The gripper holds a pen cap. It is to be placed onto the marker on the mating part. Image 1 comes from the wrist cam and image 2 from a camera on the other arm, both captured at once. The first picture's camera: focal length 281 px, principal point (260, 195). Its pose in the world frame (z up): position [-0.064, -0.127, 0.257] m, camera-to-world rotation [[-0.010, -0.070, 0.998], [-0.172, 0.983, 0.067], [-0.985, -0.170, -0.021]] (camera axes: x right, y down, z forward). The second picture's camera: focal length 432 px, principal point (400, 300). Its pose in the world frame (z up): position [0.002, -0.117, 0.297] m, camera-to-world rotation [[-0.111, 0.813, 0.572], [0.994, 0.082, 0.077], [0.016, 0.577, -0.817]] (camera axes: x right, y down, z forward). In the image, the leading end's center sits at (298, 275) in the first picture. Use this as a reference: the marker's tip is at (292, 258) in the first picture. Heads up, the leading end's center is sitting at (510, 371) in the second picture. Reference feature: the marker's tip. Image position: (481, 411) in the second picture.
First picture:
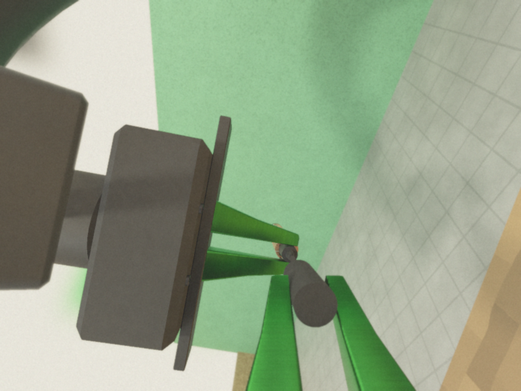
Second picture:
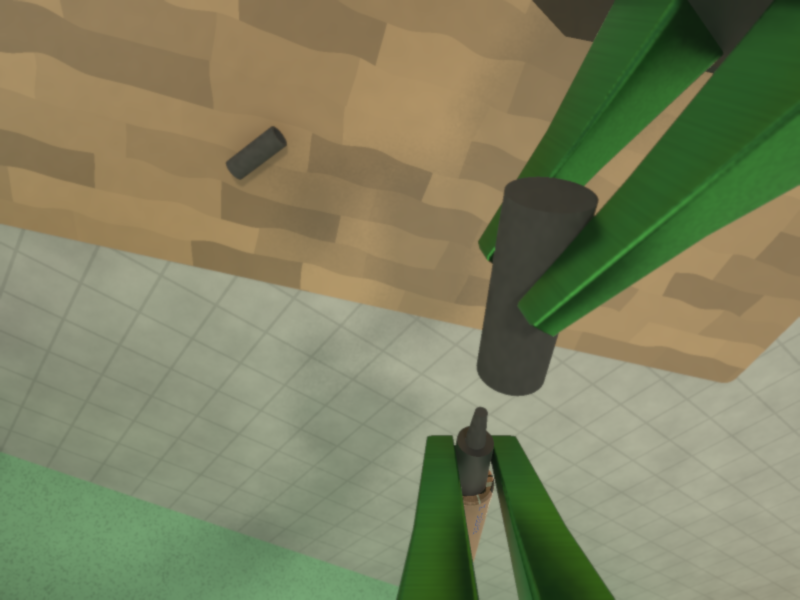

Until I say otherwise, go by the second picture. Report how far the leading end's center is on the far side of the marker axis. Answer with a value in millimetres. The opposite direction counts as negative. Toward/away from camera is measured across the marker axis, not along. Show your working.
The second picture: leading end at (510, 371), marker at (481, 411)
The first picture: leading end at (298, 275), marker at (292, 258)
Let g be the gap along the axis, d the offset away from the second picture's camera, and s the offset to the right in the second picture
s ≈ 4.0 mm
In the second picture it looks 9.9 mm out along the axis: 0.66 g + 0.75 d - 0.02 s = 9.9
In the first picture it looks 8.0 mm out along the axis: 0.23 g + 0.85 d + 0.47 s = 8.0
Solving: g = 10.0 mm, d = 4.5 mm
Final answer: 4.5
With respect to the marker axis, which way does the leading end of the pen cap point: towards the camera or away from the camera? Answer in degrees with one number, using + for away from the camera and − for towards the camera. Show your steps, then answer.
If it were straight, the pen cap would be seen about 47° from end-on
It's seen about 46° from end-on
Its rear end leans 47 - 46 = 1° towards the camera, so its leading end points away from the camera
Final answer: 1
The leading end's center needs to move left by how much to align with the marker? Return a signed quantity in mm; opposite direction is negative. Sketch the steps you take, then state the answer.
Leading end at (510, 371), marker at (481, 411)
Gap along the axis ≈ 10.1 mm
Pushed straight on, it lands at (502, 402)
Its miss has a component of 18.5 px right
Scale that way ≈ 4.56 px/mm
Offset = 18.5 / 4.56 = 4.1 mm
Final answer: 4.1
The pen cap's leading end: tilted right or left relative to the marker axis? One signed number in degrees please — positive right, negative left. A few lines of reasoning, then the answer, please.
Leading end at (510, 371)
30 mm back along its center line: (537, 250)
If it were straight, that would be at (540, 248)
The difference has a component of 2.2 px left
At about 5.95 px/mm, that's 2.2 / 5.95 = 0.4 mm
Its rear end leans asin(0.4 / 30) = 1° that way, so its leading end points right
Final answer: 1
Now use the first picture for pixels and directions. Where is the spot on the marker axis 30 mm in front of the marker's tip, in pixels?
(301, 273)
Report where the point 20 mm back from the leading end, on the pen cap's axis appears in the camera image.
(305, 287)
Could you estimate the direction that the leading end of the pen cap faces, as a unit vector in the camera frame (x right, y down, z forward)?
[0.00, 0.04, 1.00]
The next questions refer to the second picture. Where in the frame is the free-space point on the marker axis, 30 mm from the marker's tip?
(503, 304)
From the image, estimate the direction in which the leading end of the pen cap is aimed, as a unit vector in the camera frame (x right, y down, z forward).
[-0.01, 0.80, 0.60]
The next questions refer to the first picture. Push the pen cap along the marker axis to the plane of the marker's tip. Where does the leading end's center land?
(295, 269)
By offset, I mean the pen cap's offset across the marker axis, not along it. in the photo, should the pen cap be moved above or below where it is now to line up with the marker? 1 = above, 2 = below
1
